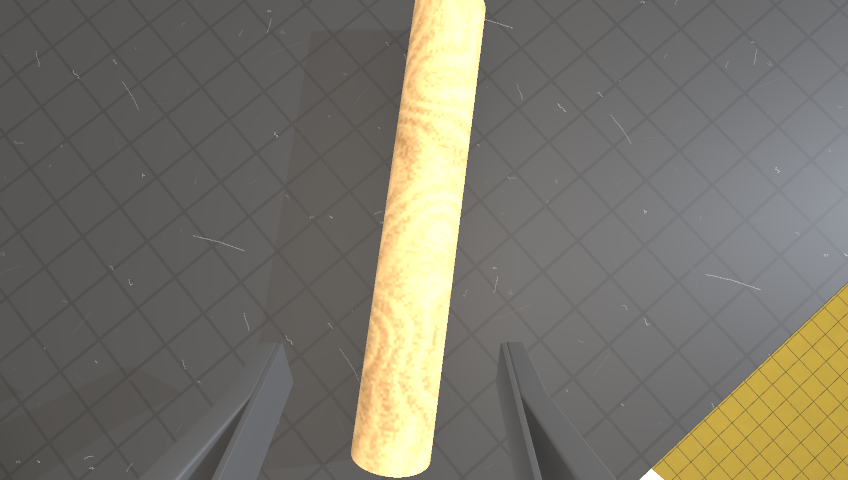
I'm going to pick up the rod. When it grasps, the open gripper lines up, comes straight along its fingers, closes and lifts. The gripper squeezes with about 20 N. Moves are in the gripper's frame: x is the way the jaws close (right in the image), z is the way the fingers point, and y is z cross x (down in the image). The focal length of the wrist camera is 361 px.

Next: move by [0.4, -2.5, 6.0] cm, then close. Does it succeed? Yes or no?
No
